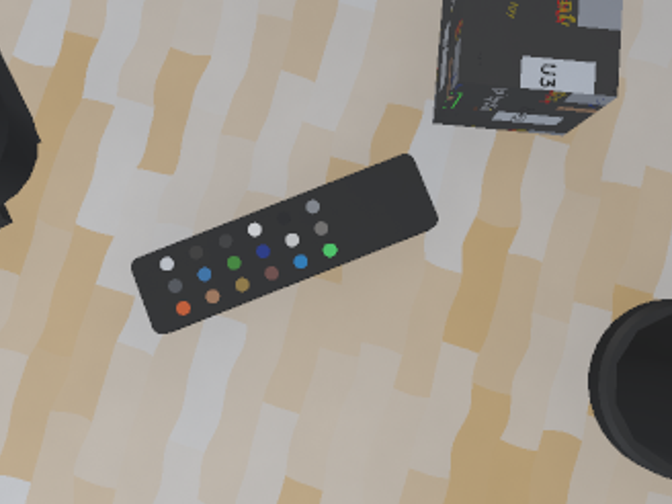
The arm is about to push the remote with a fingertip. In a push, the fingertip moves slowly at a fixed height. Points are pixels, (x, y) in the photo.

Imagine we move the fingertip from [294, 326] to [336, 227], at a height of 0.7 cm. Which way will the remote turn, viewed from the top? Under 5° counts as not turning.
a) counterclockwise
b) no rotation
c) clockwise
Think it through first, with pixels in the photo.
In the photo, it goes mostly up.
The center of mass is at [285, 243].
The push's line passes right of the center of mass.
Pushing up, right of the center of mass, turns it counterclockwise.
Answer: a
